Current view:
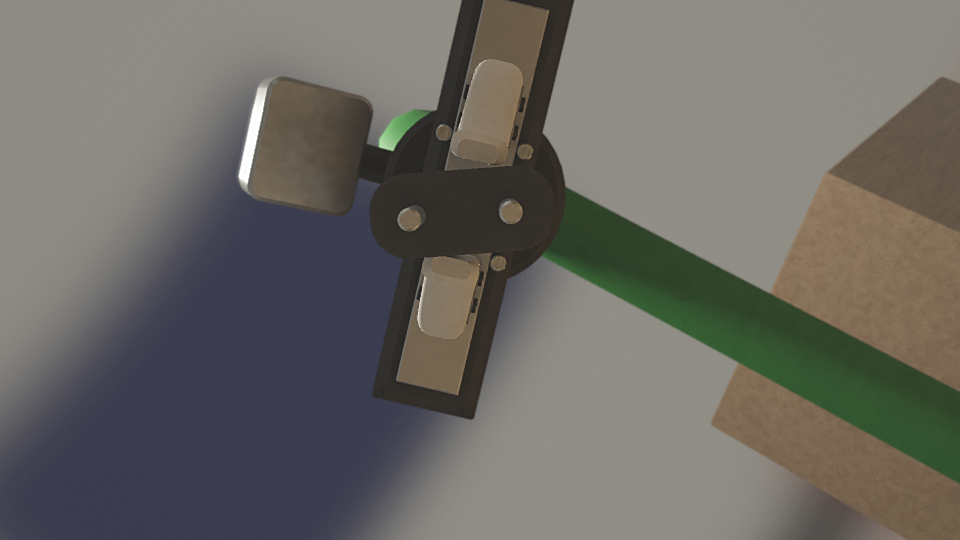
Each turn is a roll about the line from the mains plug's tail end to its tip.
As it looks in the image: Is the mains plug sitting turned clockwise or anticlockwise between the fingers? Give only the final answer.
Anticlockwise
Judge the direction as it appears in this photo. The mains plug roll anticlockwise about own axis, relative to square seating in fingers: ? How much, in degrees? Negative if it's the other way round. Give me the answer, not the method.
17
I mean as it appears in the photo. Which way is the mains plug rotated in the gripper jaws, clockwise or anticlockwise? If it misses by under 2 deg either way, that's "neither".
Anticlockwise
